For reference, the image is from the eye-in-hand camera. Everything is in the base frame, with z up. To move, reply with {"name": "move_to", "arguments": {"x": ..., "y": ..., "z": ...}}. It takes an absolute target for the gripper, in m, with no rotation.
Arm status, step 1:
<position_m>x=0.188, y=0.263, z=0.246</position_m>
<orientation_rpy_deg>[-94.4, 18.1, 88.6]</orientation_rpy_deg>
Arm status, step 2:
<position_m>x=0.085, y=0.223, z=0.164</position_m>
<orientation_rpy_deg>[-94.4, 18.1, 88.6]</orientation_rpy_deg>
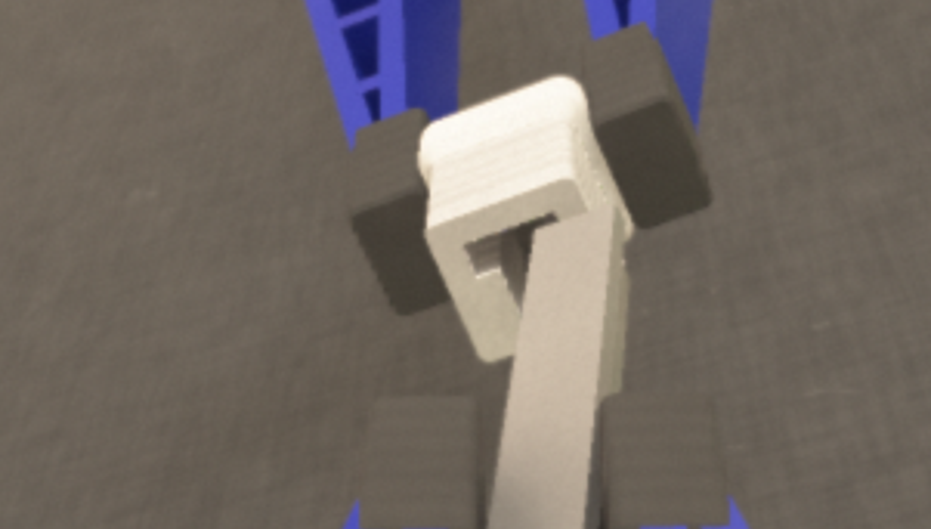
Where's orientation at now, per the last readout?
[-94.4, 18.1, 88.6]
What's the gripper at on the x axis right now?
0.085
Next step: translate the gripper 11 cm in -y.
{"name": "move_to", "arguments": {"x": 0.085, "y": 0.113, "z": 0.164}}
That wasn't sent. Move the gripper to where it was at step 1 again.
{"name": "move_to", "arguments": {"x": 0.188, "y": 0.263, "z": 0.246}}
